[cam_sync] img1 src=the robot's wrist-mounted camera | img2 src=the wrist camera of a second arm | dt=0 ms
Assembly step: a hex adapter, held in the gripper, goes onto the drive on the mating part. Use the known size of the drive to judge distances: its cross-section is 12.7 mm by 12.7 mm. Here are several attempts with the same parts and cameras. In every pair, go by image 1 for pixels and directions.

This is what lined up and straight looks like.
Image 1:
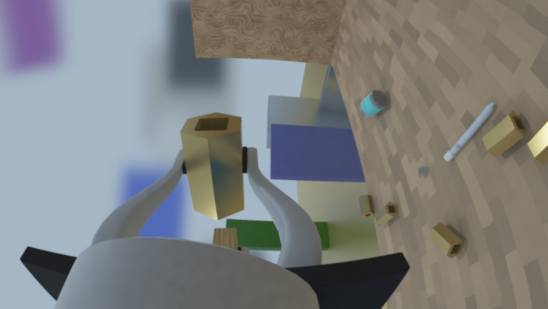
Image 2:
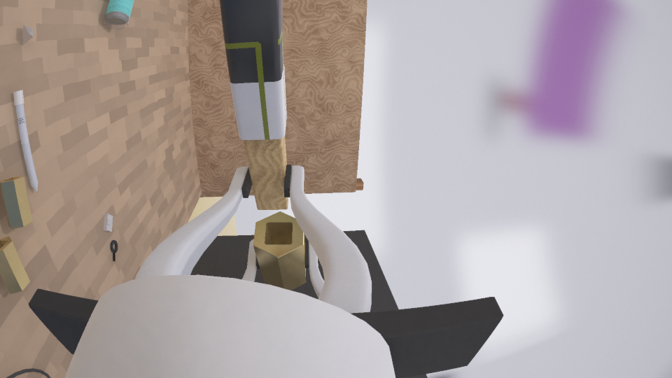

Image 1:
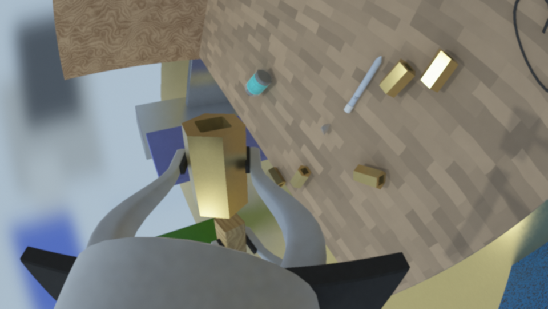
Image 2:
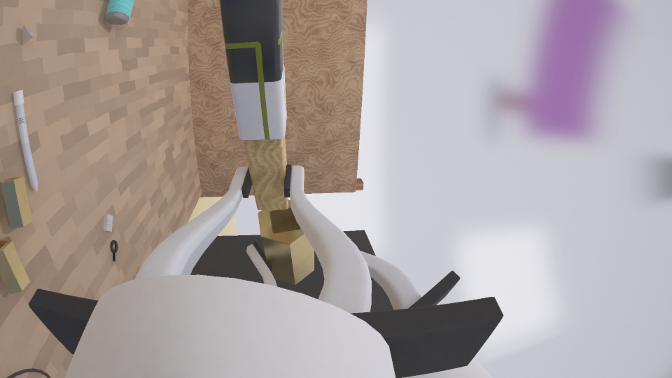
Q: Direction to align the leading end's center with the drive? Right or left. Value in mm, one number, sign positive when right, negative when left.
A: 4
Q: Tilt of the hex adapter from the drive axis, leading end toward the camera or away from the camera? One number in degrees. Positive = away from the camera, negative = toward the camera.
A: 0
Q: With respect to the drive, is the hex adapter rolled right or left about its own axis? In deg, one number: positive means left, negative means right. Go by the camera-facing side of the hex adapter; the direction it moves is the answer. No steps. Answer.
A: 11
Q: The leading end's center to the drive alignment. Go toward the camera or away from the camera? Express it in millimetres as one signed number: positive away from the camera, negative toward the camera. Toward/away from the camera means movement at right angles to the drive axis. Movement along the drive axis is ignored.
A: 1
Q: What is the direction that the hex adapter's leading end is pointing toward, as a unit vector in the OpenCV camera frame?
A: [-0.03, 0.87, 0.50]

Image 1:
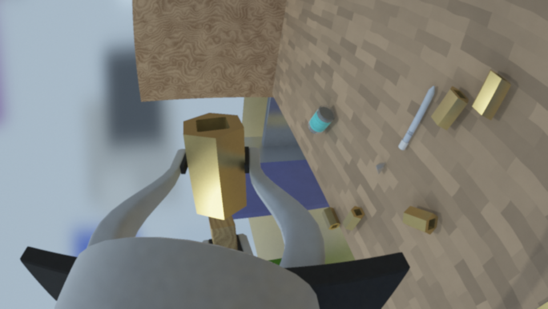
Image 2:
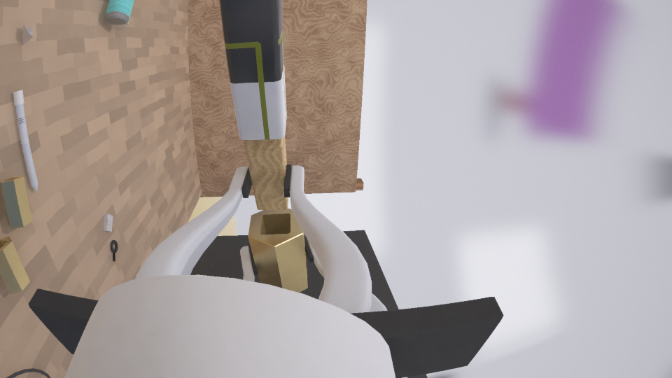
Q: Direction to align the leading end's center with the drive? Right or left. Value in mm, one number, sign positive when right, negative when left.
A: 0
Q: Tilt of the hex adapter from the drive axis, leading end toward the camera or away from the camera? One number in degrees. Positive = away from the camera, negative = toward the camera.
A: 10
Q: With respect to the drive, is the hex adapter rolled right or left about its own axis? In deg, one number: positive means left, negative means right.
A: 2
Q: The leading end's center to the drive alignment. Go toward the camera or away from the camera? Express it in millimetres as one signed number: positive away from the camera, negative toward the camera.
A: 3
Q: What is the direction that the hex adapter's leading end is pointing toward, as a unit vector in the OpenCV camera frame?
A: [-0.03, 0.87, 0.50]

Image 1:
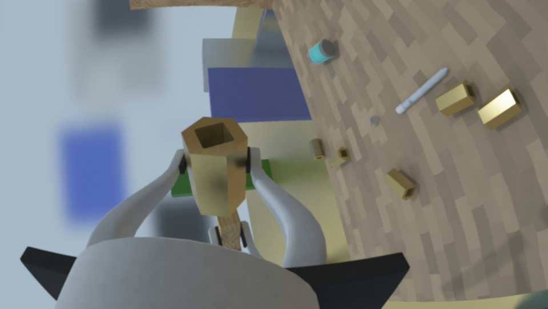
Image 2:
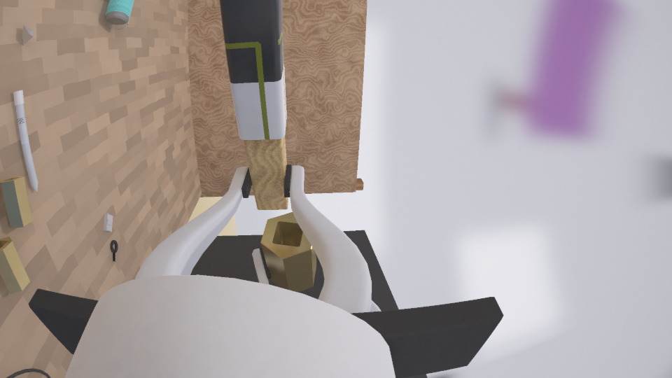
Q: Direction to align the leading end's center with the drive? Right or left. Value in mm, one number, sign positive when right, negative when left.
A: 4
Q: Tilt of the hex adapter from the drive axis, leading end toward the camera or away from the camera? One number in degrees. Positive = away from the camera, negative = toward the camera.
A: 0
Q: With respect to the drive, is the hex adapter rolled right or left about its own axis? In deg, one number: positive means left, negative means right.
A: -10
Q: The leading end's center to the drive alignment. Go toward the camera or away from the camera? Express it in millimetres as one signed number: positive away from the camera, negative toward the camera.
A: 3
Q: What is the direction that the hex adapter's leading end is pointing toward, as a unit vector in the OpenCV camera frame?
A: [-0.10, 0.73, 0.68]
